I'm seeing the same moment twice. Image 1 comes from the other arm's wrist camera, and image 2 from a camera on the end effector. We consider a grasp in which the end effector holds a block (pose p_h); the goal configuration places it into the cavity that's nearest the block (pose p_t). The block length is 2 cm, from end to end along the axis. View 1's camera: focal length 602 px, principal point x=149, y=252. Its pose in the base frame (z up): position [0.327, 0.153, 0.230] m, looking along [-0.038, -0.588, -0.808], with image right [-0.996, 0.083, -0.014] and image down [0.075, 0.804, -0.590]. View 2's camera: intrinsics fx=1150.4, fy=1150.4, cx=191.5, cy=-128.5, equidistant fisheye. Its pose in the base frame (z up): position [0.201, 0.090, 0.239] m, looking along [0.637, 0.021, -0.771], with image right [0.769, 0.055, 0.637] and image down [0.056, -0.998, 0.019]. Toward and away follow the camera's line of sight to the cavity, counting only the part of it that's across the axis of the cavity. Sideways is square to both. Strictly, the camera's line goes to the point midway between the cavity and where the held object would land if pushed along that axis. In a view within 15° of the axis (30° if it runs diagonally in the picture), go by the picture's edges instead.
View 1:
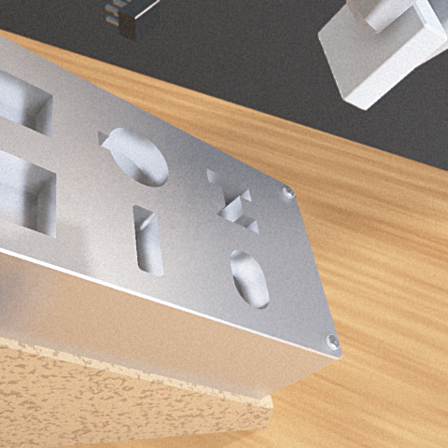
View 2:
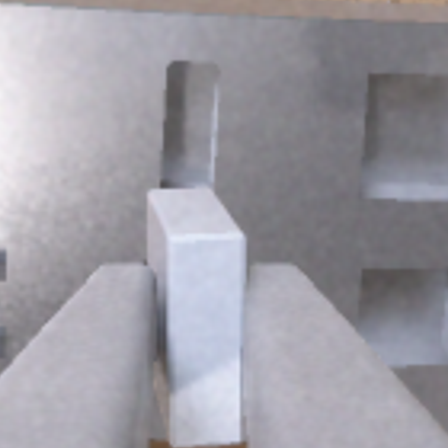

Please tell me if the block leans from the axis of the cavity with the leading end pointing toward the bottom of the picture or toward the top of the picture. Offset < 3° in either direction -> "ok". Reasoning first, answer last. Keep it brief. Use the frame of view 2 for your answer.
Leading end at x=180, y=281
20 mm back along its center line: x=207, y=343
If it were straight, that would be at x=187, y=352
The difference has a component of 8.2 px toward the top of the picture
At about 9.85 px/mm, that's 8.2 / 9.85 = 0.8 mm
Its rear end leans asin(0.8 / 20) = 2° that way, so its leading end points toward the bottom of the picture
Answer: ok
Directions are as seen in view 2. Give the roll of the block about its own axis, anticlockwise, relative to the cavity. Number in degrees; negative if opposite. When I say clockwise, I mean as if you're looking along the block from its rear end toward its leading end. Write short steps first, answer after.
Across its leading end, its midline runs from x=152, y=282 to x=208, y=280
Matched to the cavity, that would run from x=152, y=281 to x=208, y=282
So it's rolled about 3° anticlockwise
Answer: +3
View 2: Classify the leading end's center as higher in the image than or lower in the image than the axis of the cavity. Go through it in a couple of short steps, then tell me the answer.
Leading end at x=180, y=281, cavity at x=190, y=130
Gap along the axis ≈ 66.0 mm
Pushed straight in, it lands at x=168, y=149
Its miss has a component of 18.9 px toward the bottom of the picture
Scale that way ≈ 5.93 px/mm
Offset = 18.9 / 5.93 = 3.2 mm
Answer: lower
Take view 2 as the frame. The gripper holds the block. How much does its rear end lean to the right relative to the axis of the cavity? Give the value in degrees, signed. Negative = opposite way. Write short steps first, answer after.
Leading end at x=180, y=281
20 mm back along its center line: x=207, y=343
If it were straight, that would be at x=187, y=352
The difference has a component of 20.0 px to the right
At about 10.98 px/mm, that's 20.0 / 10.98 = 1.8 mm
Its rear end leans asin(1.8 / 20) = 5° that way, so its leading end points to the left
Answer: +5
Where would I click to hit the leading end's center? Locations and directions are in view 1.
x=339, y=71
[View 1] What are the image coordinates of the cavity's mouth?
x=147, y=239
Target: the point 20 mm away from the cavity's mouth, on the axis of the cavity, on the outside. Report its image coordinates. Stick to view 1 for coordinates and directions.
x=193, y=198
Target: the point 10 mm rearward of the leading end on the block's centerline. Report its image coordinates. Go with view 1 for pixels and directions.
x=376, y=36
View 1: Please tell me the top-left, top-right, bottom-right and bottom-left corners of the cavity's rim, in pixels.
x=132, y=203, x=156, y=213, x=164, y=278, x=138, y=269
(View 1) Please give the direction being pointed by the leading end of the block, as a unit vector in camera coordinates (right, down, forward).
[-0.52, 0.50, 0.69]
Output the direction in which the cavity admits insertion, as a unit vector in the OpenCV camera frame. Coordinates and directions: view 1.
[-0.59, 0.51, 0.62]
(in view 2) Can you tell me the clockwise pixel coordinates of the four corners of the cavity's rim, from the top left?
x=167, y=60, x=220, y=63, x=212, y=198, x=159, y=196
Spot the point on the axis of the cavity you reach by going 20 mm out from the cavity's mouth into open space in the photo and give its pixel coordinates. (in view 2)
x=195, y=158
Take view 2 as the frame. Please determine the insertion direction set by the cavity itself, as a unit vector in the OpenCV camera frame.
[-0.04, 0.02, 1.00]
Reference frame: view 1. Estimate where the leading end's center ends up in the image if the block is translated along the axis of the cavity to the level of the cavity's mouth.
x=156, y=234
